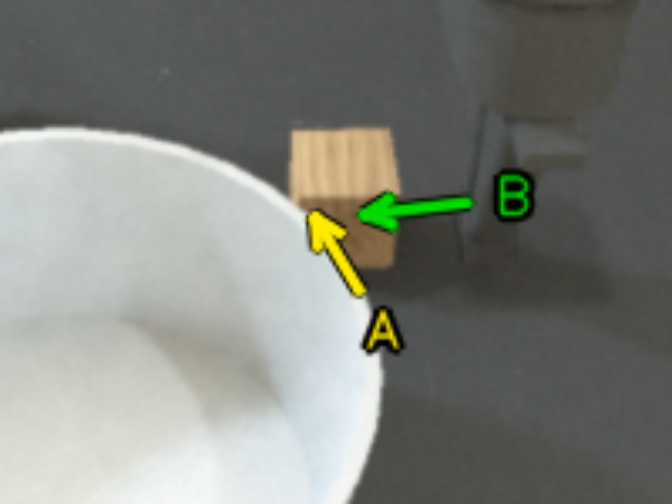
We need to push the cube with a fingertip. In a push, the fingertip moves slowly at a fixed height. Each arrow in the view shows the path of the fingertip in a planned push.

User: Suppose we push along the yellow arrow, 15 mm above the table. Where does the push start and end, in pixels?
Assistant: From (359, 290) to (315, 217)

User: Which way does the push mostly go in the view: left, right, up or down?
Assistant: up

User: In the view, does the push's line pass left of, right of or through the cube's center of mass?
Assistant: Left of it

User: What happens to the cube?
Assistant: It slides, and turns clockwise by about 20° (seen from above).
